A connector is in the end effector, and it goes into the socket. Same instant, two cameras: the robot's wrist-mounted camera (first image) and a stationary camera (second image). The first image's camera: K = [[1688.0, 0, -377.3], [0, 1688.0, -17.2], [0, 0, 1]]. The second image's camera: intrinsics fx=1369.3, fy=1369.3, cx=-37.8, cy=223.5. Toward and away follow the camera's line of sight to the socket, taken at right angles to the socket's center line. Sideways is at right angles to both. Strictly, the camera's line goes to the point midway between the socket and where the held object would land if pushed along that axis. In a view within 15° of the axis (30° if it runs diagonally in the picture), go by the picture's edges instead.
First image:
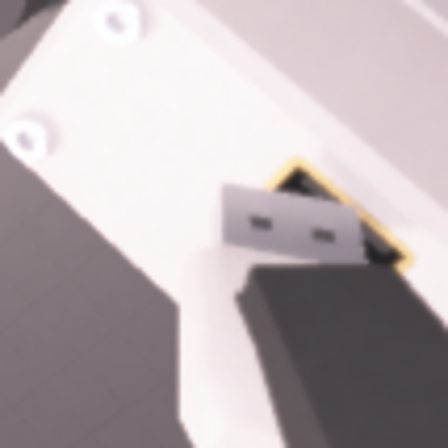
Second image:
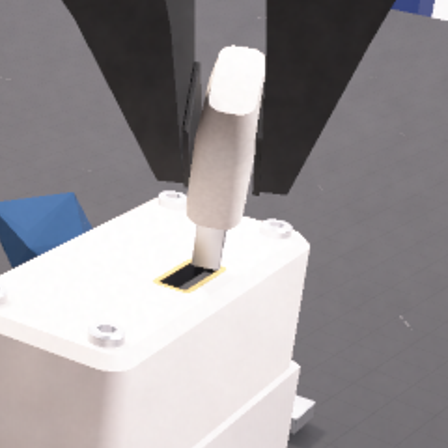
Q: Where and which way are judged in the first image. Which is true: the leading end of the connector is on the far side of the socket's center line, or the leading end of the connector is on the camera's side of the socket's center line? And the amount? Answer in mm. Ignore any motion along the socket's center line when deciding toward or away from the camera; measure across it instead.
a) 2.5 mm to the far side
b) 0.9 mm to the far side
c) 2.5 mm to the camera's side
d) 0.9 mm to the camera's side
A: d
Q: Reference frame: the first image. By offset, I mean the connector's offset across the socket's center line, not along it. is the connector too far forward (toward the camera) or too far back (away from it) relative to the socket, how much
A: too far forward, 0.9 mm
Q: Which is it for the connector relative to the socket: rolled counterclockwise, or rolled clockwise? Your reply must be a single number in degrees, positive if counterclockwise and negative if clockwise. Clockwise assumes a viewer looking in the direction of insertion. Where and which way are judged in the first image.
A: 21
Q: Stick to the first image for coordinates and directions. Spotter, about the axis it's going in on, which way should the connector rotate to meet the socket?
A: Clockwise
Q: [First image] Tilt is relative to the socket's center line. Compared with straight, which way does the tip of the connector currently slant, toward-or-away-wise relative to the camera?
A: Away from the camera
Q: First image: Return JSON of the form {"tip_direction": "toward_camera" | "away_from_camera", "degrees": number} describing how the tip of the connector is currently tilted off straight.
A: {"tip_direction": "away_from_camera", "degrees": 12}
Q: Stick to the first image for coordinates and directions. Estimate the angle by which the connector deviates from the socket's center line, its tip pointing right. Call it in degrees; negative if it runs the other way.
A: -25
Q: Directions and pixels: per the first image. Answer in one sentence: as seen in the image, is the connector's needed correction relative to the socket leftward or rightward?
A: Its needed correction is rightward.
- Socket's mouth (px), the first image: (337, 223)
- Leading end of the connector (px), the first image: (282, 211)
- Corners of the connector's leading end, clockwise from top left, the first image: (220, 178), (358, 205), (345, 244), (210, 217)
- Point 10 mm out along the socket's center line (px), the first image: (290, 275)
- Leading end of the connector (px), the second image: (211, 240)
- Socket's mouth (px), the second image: (190, 275)
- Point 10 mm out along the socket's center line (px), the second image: (198, 214)
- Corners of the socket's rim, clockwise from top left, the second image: (157, 282), (194, 260), (221, 268), (185, 291)
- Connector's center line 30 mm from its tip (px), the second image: (234, 98)
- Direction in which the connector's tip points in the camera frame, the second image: [0.03, 0.67, 0.74]
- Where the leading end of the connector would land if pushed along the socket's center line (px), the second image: (207, 269)
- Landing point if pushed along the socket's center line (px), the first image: (305, 187)
